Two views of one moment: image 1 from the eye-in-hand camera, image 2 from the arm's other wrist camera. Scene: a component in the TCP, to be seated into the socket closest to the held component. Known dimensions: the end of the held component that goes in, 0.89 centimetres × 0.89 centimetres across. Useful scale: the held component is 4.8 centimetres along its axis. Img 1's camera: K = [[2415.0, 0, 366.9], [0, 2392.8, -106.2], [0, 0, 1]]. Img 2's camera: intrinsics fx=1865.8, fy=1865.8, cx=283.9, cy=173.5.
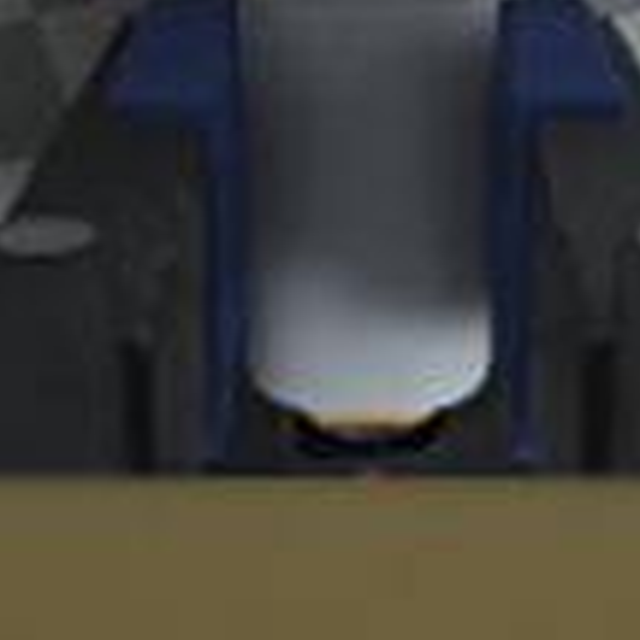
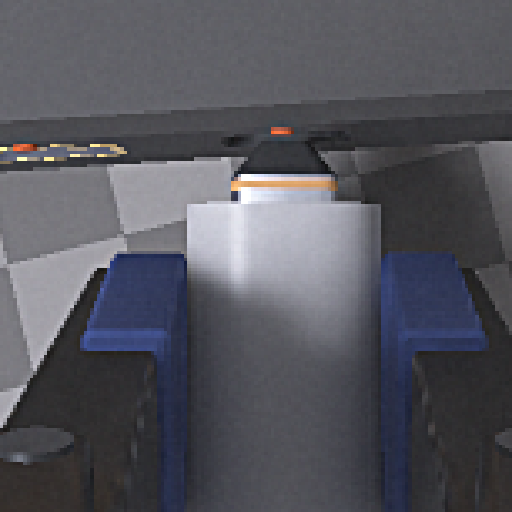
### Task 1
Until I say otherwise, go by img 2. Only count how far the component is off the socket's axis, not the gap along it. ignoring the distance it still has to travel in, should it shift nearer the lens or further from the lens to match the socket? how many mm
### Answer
further from the lens, 1.9 mm
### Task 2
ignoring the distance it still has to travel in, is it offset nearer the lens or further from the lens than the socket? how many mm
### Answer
nearer the lens, 1.9 mm
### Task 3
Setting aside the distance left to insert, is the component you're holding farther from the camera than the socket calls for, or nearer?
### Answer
Nearer
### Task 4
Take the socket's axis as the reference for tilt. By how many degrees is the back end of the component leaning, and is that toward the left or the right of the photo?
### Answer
3°, toward the left.
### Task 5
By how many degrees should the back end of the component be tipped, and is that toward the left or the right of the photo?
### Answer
3°, toward the right.
